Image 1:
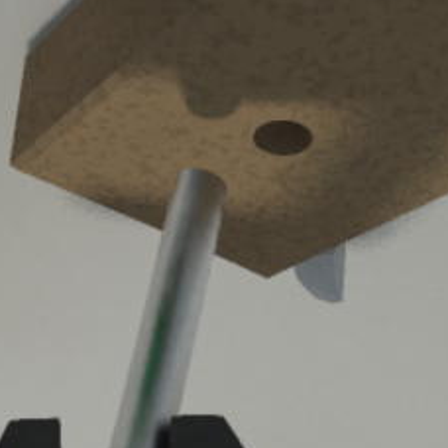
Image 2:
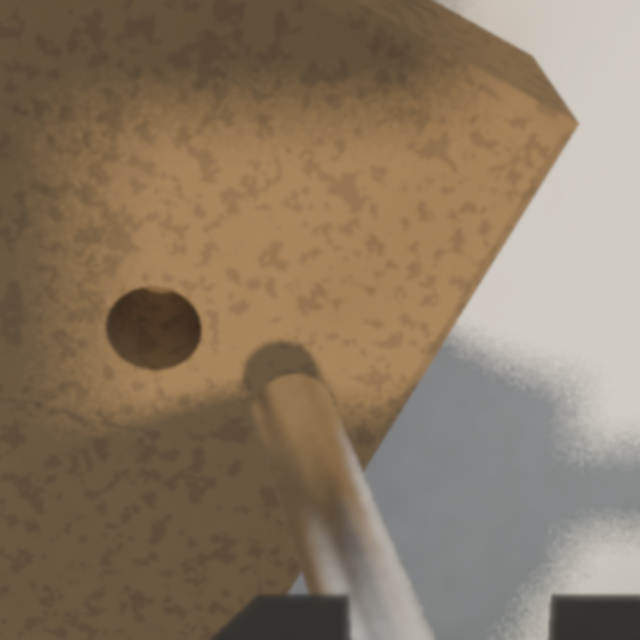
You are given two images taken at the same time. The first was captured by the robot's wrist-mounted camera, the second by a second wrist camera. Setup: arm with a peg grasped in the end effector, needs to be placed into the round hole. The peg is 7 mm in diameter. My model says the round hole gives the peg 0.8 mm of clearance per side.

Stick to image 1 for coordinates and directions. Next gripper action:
Tilt the peg's tail end 8° right and 3° away from the camera, pivoting on its leading end. Shift the peg 11.1 mm right and 5.1 mm away from the camera. Then push it straight in.
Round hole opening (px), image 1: (282, 138)
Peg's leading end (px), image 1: (201, 181)
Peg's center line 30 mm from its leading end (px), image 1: (154, 388)
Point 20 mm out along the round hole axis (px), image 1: (284, 262)
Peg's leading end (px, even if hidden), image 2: (290, 406)
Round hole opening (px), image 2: (154, 329)
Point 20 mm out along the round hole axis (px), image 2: (140, 443)
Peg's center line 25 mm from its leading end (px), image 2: (356, 581)
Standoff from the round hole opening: 11.0 mm
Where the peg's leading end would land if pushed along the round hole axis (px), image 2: (286, 347)
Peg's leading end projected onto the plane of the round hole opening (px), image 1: (203, 115)
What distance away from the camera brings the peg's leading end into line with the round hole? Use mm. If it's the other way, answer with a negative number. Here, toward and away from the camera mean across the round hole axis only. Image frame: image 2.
-1.6
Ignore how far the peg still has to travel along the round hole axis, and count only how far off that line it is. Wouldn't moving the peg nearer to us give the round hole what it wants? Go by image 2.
Yes
